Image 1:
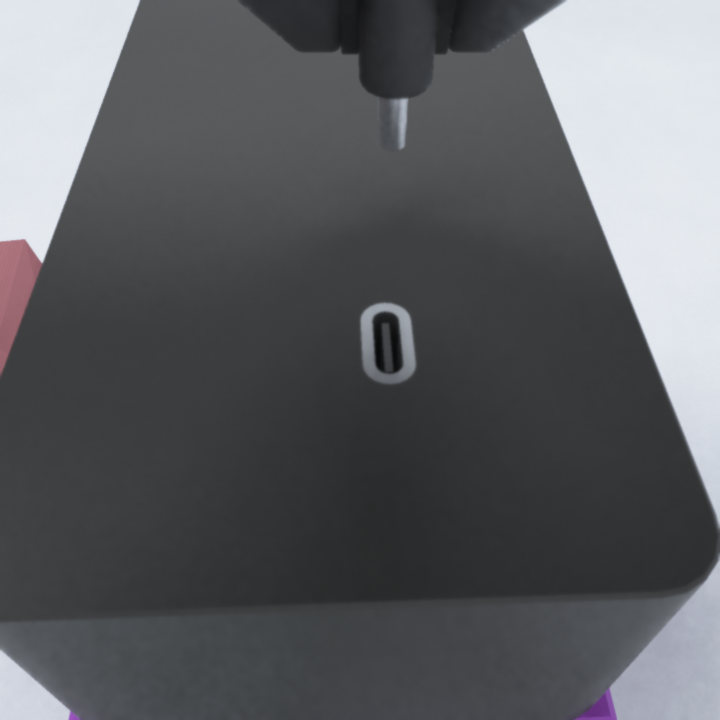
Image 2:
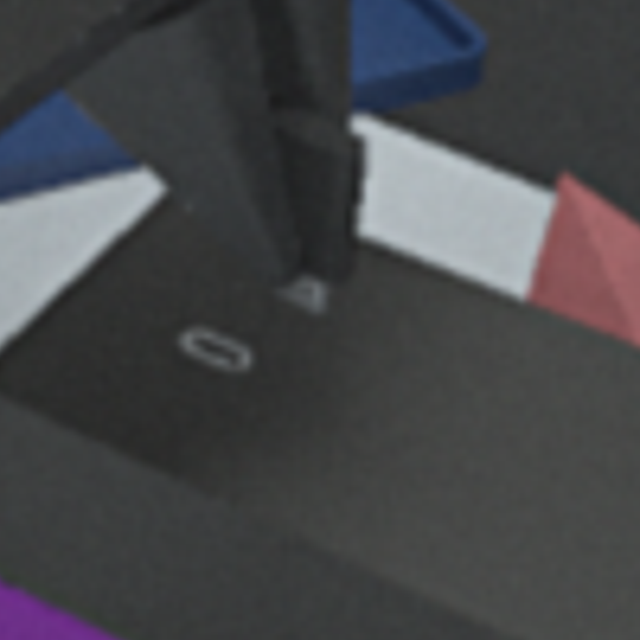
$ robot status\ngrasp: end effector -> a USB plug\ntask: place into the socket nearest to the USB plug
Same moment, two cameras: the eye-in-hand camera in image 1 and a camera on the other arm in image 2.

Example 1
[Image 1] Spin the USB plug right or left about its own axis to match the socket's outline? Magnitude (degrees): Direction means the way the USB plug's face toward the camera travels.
right, 2°

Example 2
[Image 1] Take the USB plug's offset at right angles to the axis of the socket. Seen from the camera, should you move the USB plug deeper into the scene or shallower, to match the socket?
Shallower

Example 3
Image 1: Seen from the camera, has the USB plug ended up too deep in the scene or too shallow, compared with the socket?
Too deep

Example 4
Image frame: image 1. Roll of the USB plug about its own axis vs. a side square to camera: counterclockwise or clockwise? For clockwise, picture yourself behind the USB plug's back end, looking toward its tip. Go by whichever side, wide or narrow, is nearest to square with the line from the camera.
counterclockwise
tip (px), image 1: [391, 128]
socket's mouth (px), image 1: [387, 341]
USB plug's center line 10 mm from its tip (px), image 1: [395, 24]
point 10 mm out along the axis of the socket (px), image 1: [390, 269]
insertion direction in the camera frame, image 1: [0.00, 0.65, 0.76]
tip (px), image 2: [299, 300]
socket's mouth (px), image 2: [216, 350]
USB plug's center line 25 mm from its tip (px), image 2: [316, 159]
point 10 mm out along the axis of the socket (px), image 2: [220, 299]
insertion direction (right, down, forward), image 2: [-0.04, 0.80, 0.60]
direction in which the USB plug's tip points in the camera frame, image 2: [-0.04, 0.80, 0.60]
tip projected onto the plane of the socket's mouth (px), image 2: [289, 385]
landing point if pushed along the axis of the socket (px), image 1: [386, 257]
